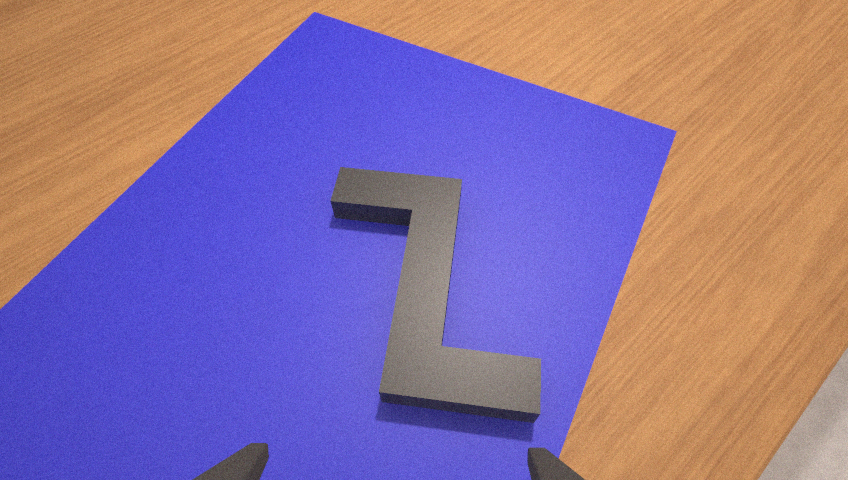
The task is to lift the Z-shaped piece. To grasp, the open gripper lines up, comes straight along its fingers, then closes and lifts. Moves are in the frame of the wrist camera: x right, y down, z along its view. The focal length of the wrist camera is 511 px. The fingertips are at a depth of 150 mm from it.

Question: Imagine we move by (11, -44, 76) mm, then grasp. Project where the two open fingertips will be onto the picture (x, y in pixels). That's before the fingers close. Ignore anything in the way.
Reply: (346, 281) and (518, 283)

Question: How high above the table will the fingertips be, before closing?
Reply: 23 mm

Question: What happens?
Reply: The fingers miss it, and close on air.

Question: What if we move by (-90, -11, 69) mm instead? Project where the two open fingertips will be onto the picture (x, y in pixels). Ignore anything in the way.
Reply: (106, 359) and (282, 361)

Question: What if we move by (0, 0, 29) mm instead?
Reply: (293, 417) and (510, 420)
